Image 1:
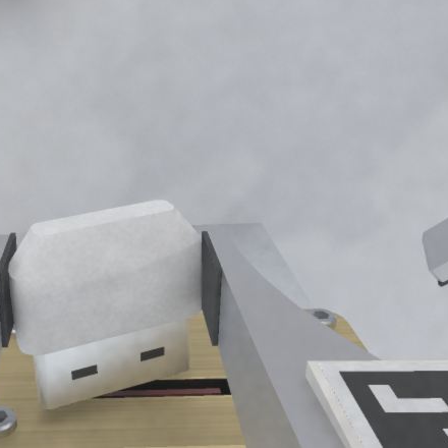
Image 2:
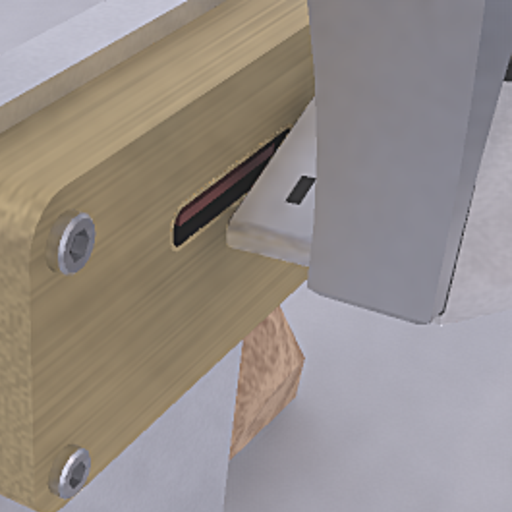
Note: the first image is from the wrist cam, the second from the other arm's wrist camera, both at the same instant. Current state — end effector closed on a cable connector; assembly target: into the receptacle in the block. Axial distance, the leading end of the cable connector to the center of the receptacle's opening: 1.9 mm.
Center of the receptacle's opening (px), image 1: (157, 388)
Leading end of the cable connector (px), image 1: (116, 383)
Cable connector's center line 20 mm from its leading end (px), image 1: (108, 279)
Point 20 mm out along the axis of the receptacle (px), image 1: (156, 285)
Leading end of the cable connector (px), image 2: (279, 159)
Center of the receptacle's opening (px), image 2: (235, 184)
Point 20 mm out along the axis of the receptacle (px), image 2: (407, 225)
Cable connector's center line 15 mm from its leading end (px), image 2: (408, 185)
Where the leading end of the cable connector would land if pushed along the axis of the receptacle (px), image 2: (264, 156)
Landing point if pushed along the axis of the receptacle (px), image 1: (117, 392)
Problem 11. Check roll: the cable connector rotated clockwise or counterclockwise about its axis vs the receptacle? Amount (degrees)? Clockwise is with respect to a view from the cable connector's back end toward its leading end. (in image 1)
19 degrees counterclockwise
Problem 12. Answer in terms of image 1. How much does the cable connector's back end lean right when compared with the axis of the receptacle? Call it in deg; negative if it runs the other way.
-2
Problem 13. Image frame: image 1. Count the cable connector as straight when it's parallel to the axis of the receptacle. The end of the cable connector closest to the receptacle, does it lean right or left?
It leans right.
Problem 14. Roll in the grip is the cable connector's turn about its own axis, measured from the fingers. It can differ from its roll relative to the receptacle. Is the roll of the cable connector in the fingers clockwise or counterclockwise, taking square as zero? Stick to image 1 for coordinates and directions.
Counterclockwise
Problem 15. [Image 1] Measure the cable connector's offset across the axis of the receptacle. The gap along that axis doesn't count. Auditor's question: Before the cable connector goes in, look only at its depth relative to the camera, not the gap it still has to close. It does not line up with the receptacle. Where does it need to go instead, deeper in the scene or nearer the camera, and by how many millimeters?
Deeper in the scene, 1.1 mm
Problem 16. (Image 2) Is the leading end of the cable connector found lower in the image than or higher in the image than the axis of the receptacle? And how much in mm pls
3.9 mm higher
